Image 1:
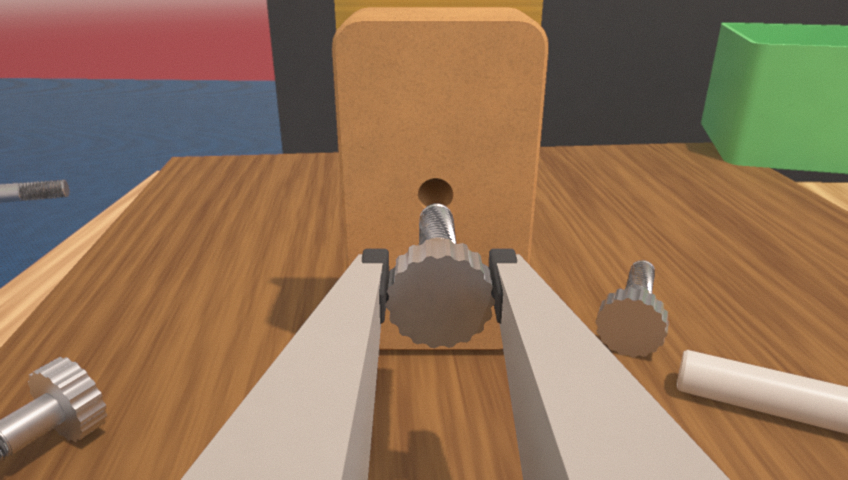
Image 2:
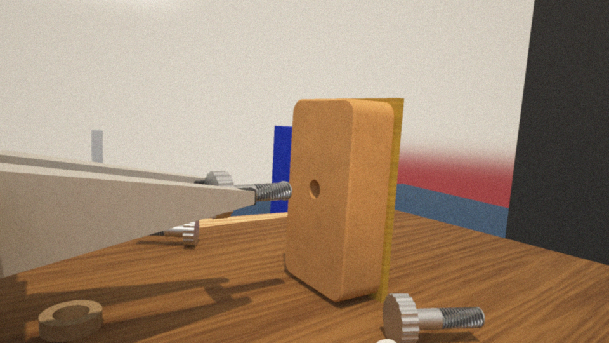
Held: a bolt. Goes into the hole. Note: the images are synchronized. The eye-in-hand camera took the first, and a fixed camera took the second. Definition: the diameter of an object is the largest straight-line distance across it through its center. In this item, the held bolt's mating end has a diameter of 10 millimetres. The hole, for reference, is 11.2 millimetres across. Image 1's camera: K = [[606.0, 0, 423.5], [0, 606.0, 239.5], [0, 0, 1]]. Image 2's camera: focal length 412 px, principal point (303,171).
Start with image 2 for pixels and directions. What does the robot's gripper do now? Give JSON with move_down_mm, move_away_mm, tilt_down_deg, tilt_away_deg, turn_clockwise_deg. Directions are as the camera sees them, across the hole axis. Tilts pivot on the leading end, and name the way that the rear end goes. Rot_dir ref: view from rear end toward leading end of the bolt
{"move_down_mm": -0.2, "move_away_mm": -0.1, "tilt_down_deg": 0, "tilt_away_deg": 0, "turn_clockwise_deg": 0}
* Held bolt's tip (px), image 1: (436,219)
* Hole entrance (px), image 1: (435,194)
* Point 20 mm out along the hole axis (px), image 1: (436,221)
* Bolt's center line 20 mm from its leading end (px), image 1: (437,251)
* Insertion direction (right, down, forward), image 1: [0.00, -0.44, 0.90]
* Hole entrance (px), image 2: (314,189)
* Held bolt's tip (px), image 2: (288,190)
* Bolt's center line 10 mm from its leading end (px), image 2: (272,191)
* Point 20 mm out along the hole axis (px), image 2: (285,190)
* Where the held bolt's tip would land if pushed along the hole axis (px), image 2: (314,189)
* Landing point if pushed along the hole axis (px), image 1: (435,195)
